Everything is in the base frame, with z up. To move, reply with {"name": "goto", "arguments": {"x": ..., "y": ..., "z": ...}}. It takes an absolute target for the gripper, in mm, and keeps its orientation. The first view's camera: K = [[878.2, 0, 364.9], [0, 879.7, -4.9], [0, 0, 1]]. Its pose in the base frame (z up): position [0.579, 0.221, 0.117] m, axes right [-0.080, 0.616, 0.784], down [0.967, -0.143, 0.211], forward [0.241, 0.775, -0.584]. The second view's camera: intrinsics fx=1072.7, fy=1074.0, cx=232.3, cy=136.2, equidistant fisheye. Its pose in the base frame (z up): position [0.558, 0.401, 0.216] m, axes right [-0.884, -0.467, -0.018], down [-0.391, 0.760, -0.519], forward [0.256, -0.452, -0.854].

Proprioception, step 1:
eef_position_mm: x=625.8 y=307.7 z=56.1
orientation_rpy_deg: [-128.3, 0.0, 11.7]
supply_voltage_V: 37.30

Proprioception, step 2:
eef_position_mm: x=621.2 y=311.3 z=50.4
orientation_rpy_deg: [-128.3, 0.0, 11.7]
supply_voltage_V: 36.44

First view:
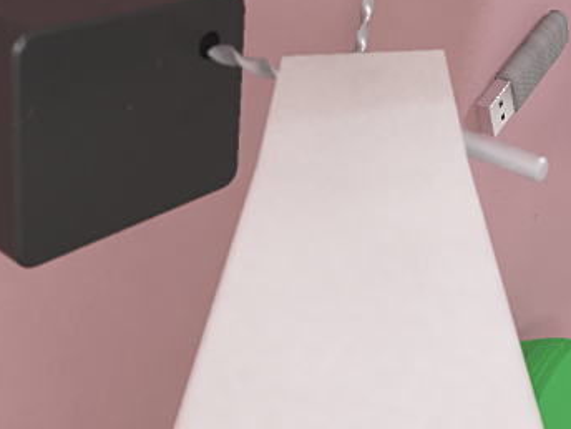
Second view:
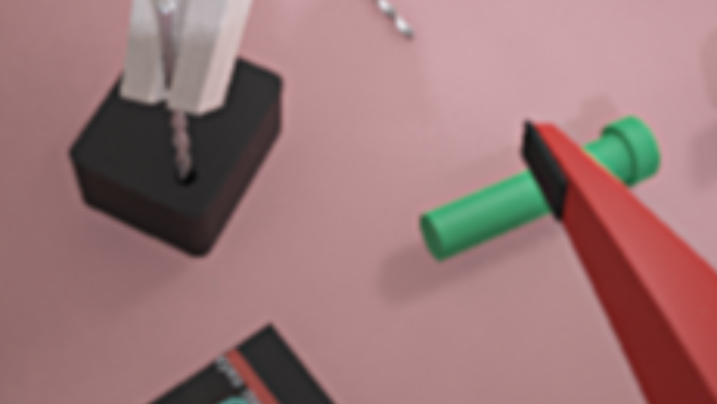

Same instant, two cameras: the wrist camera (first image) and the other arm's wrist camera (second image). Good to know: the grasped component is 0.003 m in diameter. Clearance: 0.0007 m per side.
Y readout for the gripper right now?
311.3 mm

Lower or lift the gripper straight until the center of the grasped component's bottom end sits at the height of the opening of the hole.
{"name": "goto", "arguments": {"x": 621.2, "y": 311.3, "z": 49.3}}

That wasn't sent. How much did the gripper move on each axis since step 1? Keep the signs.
x=-4.6 y=3.6 z=-5.7
